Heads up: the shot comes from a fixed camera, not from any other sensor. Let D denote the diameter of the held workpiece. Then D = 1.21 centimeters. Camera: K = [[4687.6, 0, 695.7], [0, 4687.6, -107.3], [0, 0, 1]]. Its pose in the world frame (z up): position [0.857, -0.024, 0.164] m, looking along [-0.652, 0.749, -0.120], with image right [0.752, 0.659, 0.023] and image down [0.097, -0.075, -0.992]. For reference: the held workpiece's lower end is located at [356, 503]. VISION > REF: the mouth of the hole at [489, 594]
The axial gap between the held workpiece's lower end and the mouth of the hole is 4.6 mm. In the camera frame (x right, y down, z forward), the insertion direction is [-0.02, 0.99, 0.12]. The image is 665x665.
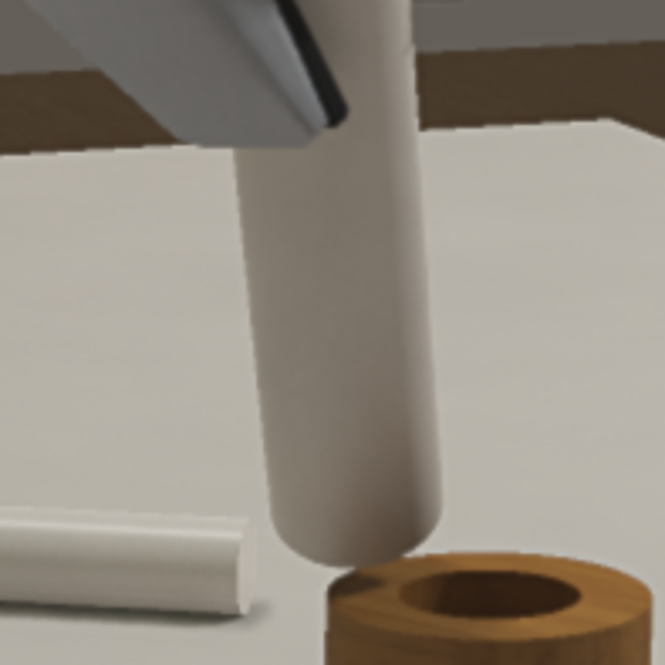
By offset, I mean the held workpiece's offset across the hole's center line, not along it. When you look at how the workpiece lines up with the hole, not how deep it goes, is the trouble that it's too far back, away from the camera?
Yes

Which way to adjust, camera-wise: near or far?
Near.

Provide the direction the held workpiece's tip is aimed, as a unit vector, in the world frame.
[-0.34, 0.43, -0.84]

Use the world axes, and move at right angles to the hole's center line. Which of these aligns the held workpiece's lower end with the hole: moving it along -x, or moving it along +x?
+x

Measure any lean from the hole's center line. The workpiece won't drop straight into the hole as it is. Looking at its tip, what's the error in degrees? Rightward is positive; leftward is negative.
+3°

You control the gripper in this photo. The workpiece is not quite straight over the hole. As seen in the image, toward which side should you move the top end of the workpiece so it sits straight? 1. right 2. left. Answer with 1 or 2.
1

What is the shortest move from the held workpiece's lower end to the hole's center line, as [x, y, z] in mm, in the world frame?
[11.1, 1.9, 0.0]

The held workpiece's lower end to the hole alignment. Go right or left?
Right

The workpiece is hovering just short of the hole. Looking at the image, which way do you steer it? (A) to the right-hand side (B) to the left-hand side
A

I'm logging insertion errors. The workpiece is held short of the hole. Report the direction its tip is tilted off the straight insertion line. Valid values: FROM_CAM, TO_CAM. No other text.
FROM_CAM

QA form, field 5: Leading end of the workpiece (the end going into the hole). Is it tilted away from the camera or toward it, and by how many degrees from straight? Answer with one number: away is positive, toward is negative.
33°

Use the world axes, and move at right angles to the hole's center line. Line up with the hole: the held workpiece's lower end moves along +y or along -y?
+y

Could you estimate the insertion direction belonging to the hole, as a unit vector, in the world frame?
[0.00, 0.00, -1.00]

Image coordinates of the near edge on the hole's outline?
[490, 619]

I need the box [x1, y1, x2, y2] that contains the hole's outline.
[397, 569, 581, 619]

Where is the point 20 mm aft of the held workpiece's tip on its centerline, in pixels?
[339, 300]

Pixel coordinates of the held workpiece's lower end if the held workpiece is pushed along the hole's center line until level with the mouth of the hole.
[355, 568]

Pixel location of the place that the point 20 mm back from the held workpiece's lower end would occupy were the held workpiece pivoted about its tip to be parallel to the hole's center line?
[361, 220]
